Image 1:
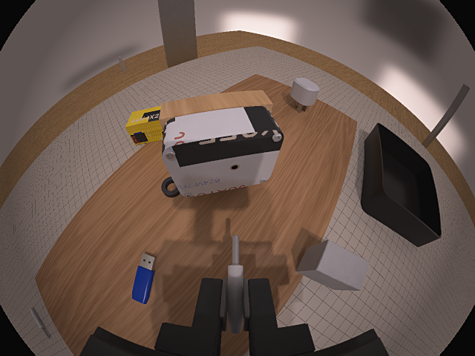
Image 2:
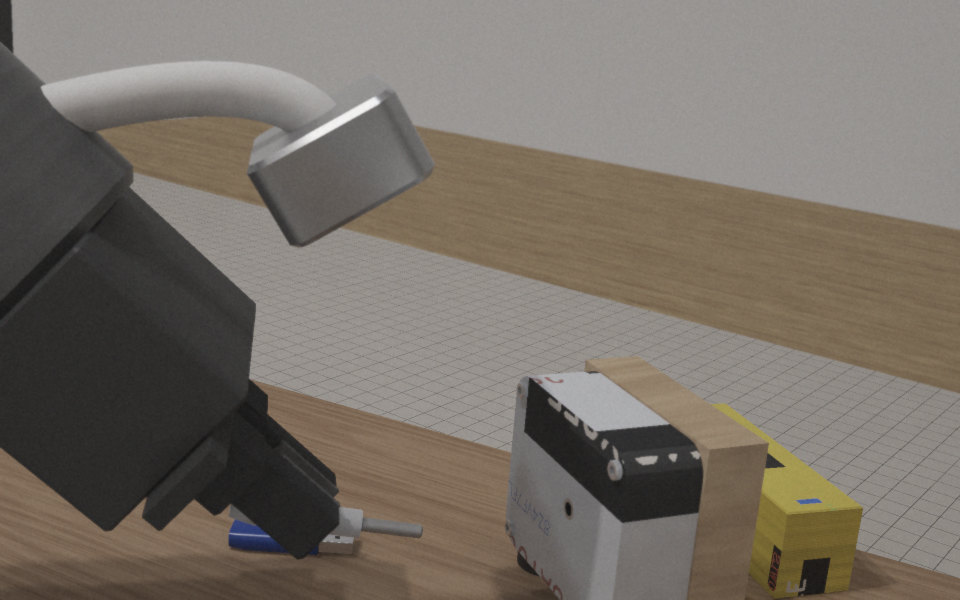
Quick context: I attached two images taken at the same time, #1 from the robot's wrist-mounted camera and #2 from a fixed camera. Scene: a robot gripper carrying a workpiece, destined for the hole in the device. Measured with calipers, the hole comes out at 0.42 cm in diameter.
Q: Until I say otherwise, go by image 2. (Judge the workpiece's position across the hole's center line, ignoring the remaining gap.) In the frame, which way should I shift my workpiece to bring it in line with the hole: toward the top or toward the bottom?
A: top
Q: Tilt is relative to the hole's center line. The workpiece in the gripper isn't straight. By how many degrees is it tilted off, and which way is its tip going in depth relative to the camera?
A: 8.4°, tip toward the camera
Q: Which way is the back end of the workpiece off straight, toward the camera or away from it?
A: Away from the camera, by 8.4°.
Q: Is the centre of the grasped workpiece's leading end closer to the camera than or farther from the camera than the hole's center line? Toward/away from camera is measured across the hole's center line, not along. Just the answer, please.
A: farther
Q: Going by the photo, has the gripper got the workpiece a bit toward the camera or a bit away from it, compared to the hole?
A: A bit away from the camera, 11 mm.
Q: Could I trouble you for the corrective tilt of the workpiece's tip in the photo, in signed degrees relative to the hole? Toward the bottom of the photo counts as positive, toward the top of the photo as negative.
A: -13.8°
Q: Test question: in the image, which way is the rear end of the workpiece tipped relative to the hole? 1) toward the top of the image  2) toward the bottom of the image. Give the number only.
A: 1
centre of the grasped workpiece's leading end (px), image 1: (235, 235)
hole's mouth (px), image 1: (234, 167)
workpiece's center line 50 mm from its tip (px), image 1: (235, 324)
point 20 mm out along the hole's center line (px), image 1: (242, 194)
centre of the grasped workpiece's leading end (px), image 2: (421, 531)
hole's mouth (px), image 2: (568, 509)
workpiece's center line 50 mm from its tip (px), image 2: (247, 509)
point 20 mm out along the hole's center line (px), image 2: (506, 516)
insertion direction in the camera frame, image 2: [0.92, -0.04, 0.39]
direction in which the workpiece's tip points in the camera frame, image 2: [0.97, 0.16, 0.20]
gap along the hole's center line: 42 mm
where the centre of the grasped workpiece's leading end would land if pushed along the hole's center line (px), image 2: (552, 515)
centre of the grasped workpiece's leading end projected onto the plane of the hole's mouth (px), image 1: (221, 175)
